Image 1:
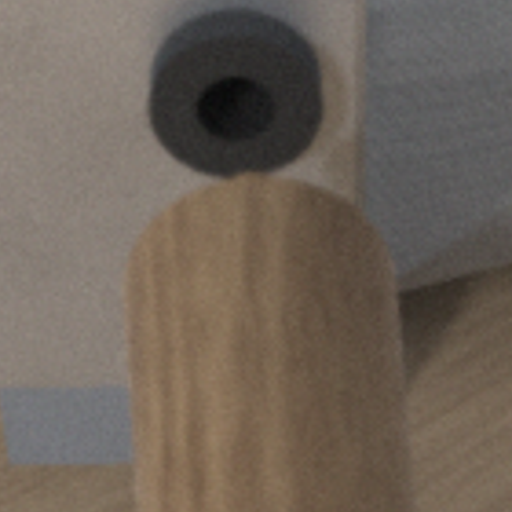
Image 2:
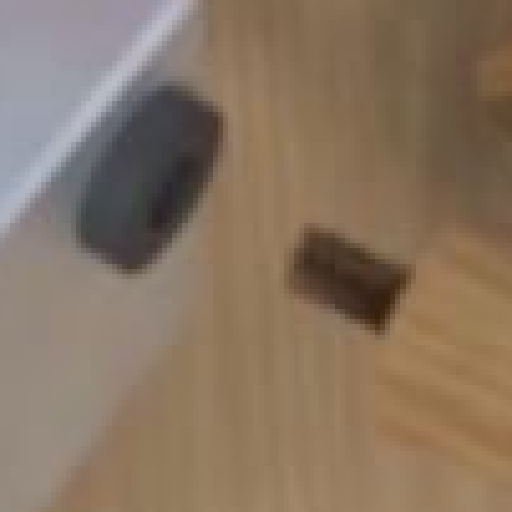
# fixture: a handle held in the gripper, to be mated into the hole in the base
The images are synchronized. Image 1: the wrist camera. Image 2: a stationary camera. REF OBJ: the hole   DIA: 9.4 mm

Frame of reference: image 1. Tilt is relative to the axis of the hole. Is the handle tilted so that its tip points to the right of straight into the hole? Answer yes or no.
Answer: no
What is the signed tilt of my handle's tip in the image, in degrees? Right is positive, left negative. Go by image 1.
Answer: -2°
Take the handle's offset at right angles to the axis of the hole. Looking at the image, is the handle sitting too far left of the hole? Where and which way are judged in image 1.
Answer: No
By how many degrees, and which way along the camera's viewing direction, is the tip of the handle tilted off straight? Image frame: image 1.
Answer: 5° away from the camera
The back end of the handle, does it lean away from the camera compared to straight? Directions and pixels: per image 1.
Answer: No
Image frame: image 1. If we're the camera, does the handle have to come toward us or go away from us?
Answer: toward us
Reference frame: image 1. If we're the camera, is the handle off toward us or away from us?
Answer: away from us
